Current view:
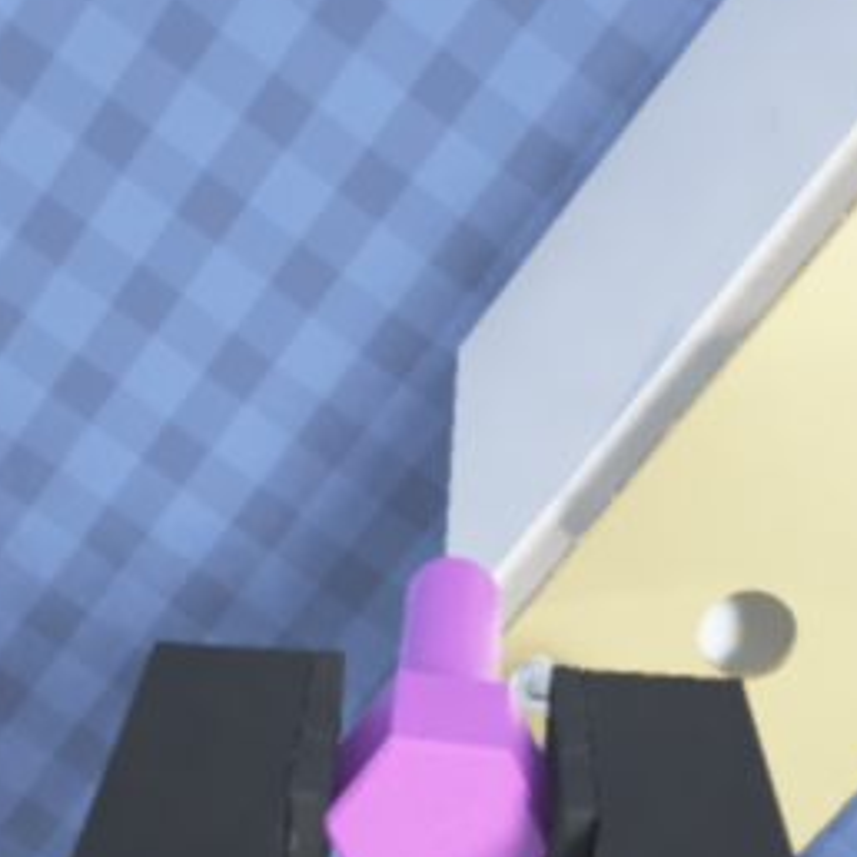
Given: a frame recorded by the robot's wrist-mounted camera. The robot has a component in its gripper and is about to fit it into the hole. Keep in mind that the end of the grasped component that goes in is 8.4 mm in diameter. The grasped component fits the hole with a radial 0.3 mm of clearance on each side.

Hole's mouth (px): x=748, y=635
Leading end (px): x=453, y=600
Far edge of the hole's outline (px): x=753, y=680
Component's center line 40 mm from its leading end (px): x=441, y=794
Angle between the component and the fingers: 1°
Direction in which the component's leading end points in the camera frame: [0.06, -0.41, 0.91]
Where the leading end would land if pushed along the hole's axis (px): x=454, y=580
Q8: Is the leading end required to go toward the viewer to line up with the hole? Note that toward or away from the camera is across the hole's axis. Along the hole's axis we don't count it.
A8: No
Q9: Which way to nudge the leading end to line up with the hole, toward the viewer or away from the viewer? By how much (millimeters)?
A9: Away, 9.4 mm
